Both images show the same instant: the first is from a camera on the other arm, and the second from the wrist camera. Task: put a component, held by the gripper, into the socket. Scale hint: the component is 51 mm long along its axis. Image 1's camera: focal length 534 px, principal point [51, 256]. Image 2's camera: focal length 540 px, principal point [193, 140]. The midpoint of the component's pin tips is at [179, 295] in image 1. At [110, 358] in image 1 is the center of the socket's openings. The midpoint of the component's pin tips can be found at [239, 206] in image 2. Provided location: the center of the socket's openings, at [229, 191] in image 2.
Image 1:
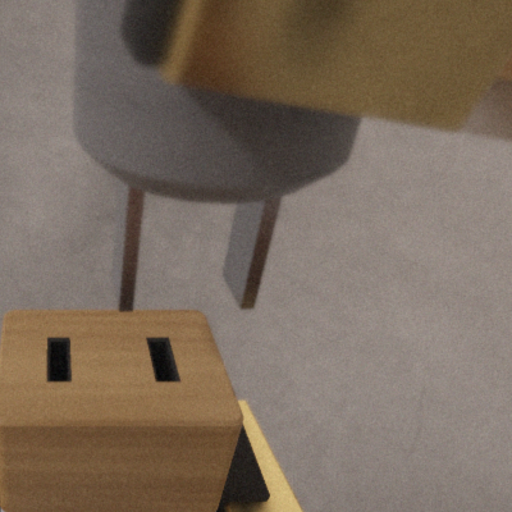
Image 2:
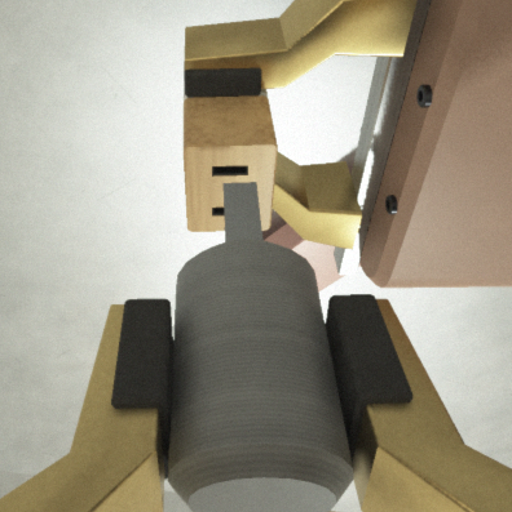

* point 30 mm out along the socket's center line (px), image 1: [130, 119]
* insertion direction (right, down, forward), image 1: [0.00, 0.84, 0.55]
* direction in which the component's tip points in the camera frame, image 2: [0.01, -0.65, 0.76]
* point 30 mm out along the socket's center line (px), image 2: [239, 312]
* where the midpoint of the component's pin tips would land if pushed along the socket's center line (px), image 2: [236, 169]
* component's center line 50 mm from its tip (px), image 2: [261, 498]
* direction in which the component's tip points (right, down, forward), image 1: [0.00, 0.85, 0.53]
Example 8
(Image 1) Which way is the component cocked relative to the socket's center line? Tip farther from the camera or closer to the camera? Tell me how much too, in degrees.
closer, 1 deg
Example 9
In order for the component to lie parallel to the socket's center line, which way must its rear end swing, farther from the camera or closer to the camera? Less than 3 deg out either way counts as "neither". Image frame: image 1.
neither
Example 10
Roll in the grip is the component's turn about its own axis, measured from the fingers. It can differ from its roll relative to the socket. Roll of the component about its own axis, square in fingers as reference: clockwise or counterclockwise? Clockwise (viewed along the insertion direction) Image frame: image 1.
counterclockwise
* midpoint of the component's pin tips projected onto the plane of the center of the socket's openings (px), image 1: [167, 366]
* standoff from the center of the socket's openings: 0.0107 m
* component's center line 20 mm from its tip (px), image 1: [206, 114]
